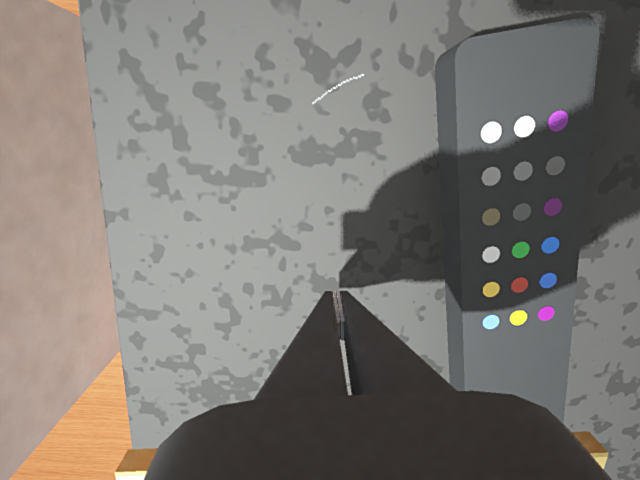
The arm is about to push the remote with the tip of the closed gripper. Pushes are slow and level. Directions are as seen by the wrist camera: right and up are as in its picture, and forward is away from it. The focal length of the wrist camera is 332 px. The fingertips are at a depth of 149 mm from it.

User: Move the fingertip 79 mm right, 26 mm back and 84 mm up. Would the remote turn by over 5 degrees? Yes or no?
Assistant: Yes
